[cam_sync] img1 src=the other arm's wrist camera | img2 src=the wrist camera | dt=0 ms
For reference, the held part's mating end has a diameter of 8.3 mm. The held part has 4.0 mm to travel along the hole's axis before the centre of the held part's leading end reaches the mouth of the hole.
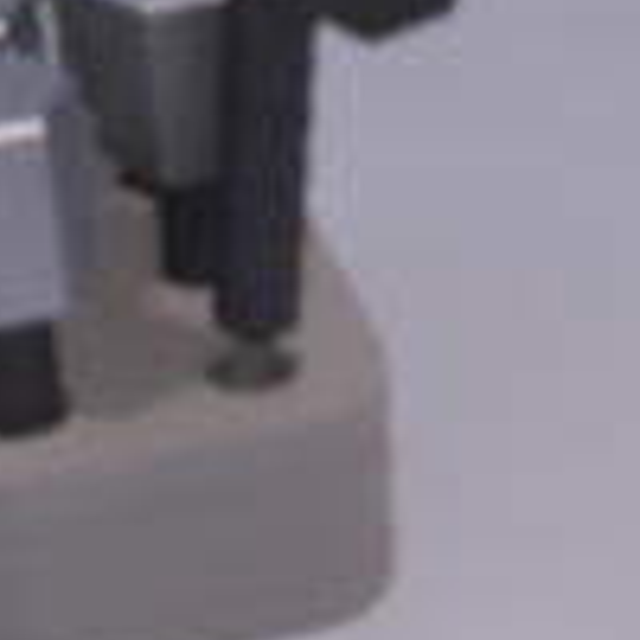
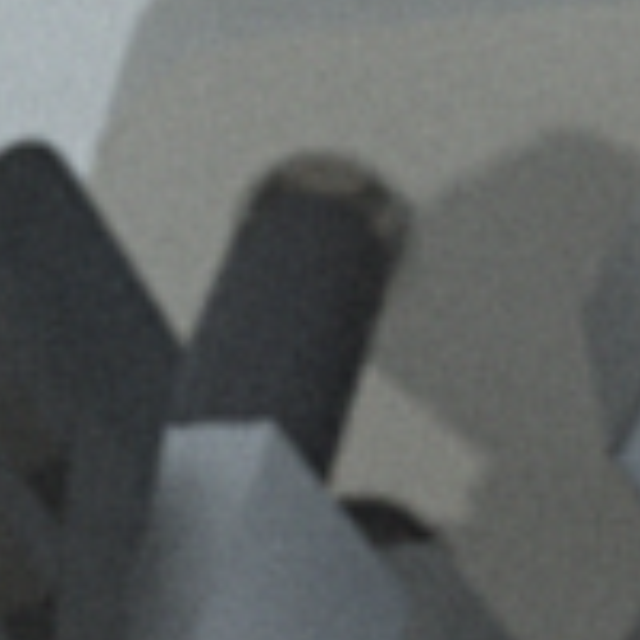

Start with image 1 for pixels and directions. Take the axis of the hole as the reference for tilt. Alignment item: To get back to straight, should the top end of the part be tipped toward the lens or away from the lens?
The top end should be tipped 5° toward the lens.
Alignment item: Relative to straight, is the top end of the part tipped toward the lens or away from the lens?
The top end is tipped 5° away from the lens.
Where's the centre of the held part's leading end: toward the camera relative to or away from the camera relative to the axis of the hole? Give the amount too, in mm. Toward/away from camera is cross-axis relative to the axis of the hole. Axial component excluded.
toward, 0.4 mm
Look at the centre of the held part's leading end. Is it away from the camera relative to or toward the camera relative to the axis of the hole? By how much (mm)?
toward, 0.4 mm
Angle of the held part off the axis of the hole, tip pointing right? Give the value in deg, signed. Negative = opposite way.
-7
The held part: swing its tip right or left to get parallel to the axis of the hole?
right
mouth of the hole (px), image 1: (251, 364)
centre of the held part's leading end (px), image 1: (254, 329)
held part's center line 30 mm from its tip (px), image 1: (270, 18)
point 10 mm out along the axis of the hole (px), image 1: (243, 271)
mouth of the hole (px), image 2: (324, 242)
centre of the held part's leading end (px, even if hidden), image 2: (312, 258)
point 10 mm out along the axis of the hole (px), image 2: (320, 308)
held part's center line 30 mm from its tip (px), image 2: (210, 538)
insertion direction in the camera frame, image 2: [-0.02, -0.45, 0.89]
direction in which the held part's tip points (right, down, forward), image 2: [0.10, -0.50, 0.86]
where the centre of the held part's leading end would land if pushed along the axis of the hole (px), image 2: (313, 233)
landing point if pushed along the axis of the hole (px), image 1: (257, 366)
